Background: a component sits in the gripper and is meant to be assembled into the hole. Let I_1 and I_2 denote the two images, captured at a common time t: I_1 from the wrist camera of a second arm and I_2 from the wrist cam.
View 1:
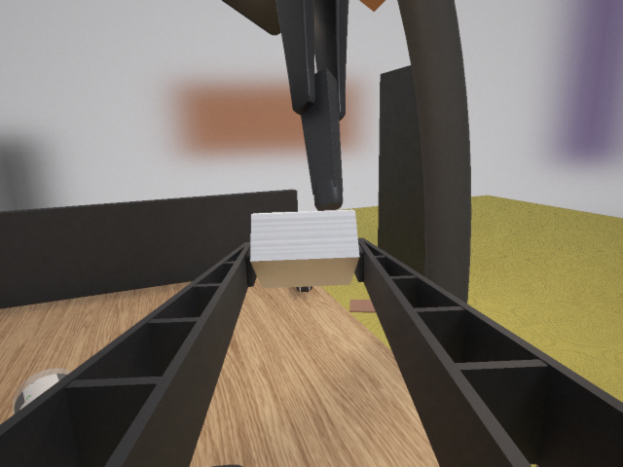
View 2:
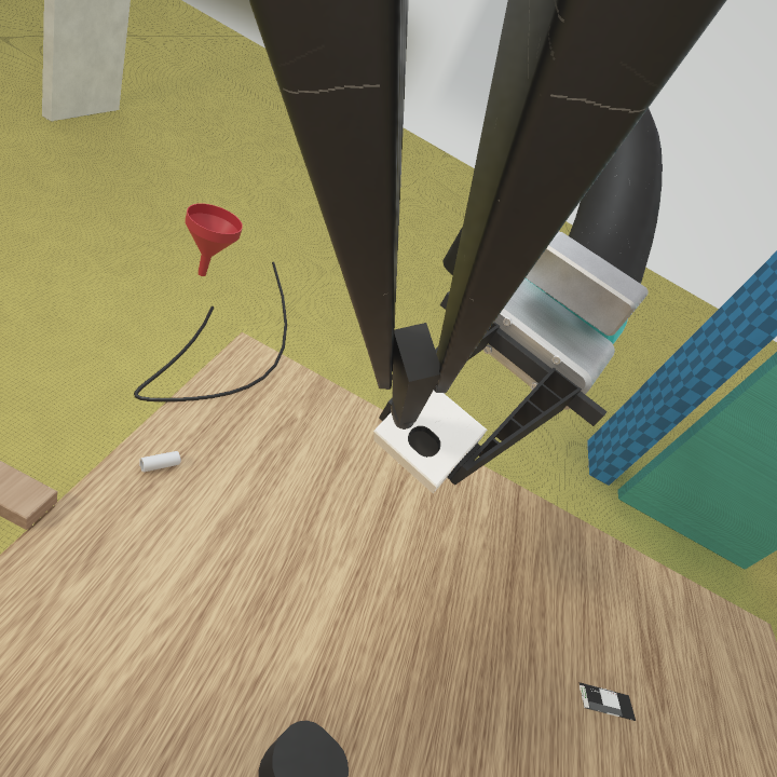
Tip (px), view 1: (329, 207)
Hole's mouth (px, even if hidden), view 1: (300, 235)
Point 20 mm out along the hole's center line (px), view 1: (299, 187)
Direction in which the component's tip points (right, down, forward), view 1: [0.07, 0.92, -0.37]
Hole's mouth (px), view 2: (424, 441)
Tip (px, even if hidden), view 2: (402, 416)
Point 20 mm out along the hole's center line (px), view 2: (428, 427)
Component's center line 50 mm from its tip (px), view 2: (414, 365)
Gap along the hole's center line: 0.011 m
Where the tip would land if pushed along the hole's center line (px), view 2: (401, 424)
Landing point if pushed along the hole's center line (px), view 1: (331, 235)
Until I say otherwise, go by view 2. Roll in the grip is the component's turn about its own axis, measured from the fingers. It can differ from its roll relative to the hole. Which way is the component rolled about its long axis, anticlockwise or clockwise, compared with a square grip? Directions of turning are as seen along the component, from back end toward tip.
Anticlockwise
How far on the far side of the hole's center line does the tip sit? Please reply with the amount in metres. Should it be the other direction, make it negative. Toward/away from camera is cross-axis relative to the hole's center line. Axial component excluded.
0.005
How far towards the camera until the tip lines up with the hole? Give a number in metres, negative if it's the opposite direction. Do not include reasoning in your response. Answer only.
0.005
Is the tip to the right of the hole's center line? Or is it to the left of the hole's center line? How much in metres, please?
Left, 0.010 m
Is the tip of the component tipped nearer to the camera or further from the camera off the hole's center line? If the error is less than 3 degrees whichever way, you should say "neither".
neither
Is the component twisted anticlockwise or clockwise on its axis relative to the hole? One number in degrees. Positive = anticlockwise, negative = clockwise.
-33
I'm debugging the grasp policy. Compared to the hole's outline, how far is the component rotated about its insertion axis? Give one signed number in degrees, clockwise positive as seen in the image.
33°
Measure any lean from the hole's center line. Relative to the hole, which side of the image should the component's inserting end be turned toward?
Right
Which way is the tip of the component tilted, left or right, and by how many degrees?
Left, 2 degrees
